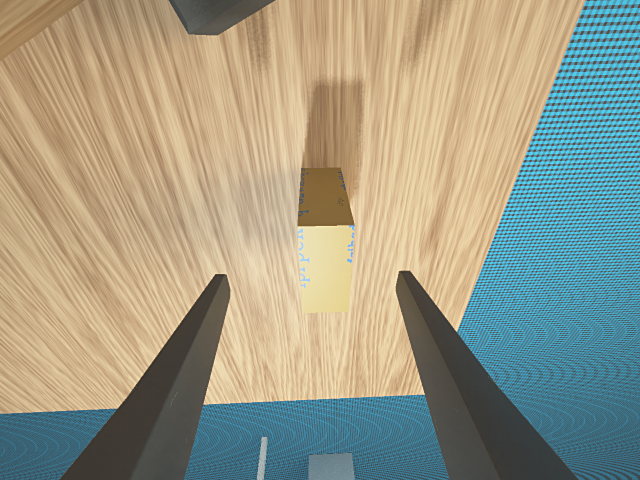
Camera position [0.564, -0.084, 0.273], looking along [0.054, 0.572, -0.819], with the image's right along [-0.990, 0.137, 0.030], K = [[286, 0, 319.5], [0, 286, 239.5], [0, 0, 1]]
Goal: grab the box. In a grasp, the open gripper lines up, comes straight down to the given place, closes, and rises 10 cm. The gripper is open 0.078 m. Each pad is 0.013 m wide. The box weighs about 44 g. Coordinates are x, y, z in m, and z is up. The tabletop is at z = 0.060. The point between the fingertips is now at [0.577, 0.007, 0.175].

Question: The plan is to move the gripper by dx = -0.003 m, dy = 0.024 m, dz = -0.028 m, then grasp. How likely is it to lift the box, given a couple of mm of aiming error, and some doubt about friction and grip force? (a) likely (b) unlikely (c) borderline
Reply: b

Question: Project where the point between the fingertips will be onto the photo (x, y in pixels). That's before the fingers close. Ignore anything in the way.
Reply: [323, 277]

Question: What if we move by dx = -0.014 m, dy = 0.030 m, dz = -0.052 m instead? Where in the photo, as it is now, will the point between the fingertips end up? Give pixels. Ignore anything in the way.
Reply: [340, 257]

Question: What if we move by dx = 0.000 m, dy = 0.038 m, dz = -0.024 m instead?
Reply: [322, 299]
